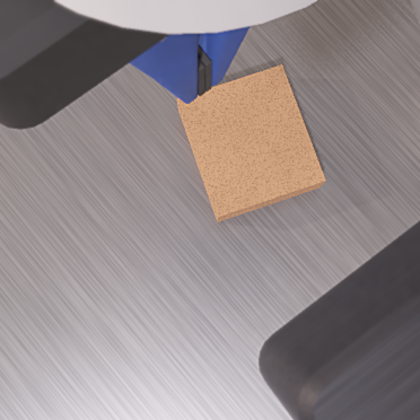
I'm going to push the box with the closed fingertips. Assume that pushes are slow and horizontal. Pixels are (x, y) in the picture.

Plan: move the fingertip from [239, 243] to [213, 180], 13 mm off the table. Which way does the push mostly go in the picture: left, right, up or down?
up

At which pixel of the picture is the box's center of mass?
[249, 144]

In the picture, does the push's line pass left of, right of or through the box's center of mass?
Left of it

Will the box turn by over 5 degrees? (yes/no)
yes
